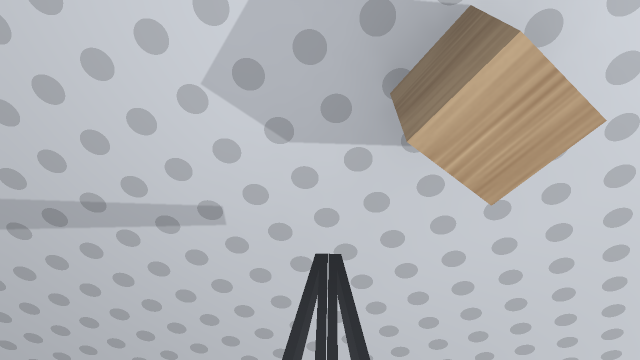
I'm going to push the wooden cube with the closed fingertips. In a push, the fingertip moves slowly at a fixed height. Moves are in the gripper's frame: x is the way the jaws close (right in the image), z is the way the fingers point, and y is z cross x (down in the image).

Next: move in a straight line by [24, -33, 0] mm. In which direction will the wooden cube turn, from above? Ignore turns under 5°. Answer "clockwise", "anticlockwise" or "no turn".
no turn

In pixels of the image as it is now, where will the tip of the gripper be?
[455, 150]
